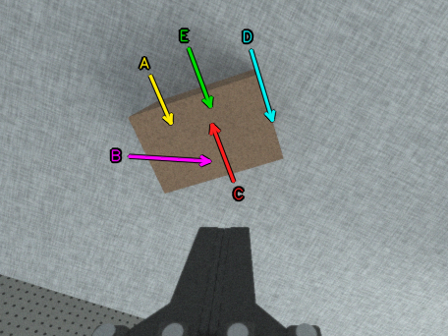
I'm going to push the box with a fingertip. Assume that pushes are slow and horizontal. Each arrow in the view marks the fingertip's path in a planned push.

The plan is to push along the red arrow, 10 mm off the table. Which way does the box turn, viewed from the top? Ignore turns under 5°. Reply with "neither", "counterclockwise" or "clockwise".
clockwise
